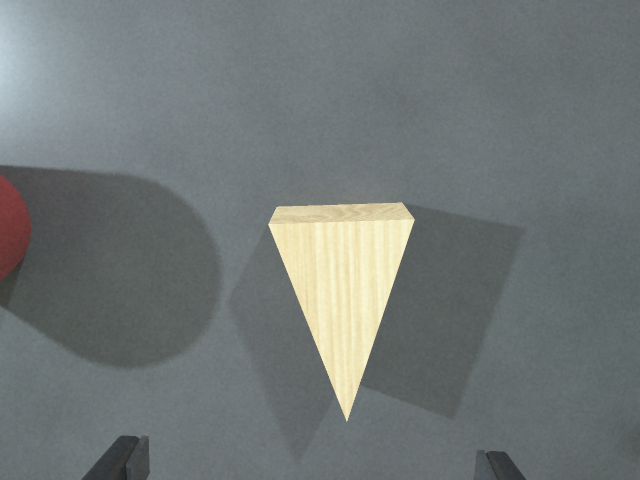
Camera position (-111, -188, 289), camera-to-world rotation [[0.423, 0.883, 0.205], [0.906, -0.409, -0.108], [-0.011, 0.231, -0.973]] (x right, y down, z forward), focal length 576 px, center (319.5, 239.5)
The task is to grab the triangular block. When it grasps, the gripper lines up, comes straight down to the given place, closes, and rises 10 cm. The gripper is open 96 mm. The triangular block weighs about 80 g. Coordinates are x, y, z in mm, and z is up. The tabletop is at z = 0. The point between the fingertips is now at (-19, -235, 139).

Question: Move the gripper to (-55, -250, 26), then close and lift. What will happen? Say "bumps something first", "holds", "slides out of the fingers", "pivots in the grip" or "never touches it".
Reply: bumps something first

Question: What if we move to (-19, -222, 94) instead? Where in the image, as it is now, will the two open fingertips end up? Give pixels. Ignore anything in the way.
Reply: (217, 368) and (478, 379)

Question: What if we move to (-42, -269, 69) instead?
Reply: (102, 338) and (335, 348)

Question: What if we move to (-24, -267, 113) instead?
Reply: (85, 431) and (364, 443)

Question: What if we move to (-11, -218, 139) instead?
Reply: (213, 454) and (539, 467)

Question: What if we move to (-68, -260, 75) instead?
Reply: (81, 279) and (327, 290)
